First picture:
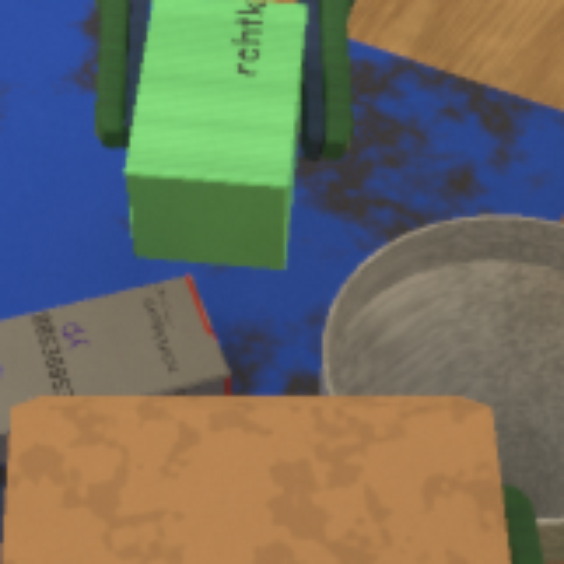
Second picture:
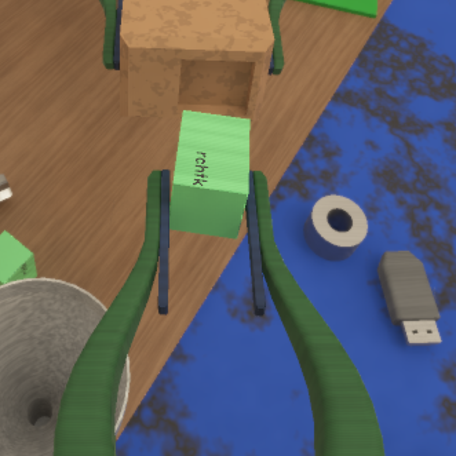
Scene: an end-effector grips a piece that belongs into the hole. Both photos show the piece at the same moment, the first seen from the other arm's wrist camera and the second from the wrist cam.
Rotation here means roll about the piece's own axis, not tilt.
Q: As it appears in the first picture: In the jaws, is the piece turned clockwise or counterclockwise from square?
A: counterclockwise
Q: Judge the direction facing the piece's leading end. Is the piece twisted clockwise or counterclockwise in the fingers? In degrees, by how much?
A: 5° counterclockwise
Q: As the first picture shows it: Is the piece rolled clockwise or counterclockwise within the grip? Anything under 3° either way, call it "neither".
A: counterclockwise
